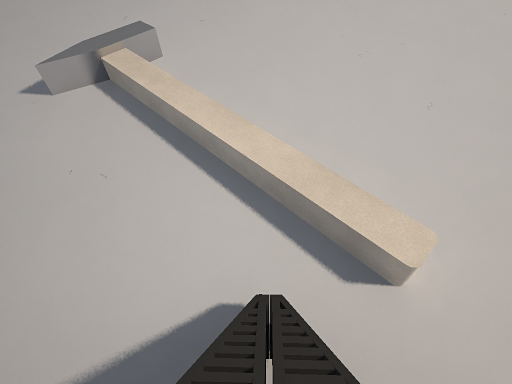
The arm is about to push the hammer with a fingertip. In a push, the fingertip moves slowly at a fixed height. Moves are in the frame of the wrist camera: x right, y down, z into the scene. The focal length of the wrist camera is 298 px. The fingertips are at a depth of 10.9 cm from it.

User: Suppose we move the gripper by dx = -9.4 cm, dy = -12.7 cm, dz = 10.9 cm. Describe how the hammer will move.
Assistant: It slides, and turns counterclockwise by about 15° (seen from above).
